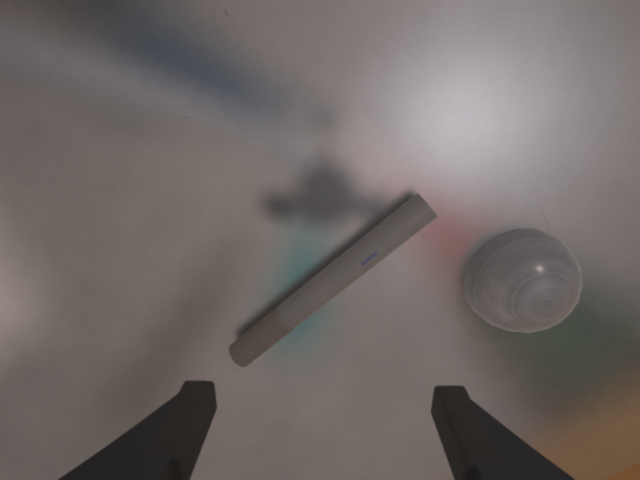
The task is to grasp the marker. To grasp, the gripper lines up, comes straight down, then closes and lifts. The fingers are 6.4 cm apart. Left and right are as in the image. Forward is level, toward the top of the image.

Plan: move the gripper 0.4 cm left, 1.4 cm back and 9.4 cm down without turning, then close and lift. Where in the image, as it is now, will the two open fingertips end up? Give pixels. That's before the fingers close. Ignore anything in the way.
[260, 289] and [373, 291]

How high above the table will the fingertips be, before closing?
0.7 cm

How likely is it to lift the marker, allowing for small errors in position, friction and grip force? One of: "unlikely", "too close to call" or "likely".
too close to call
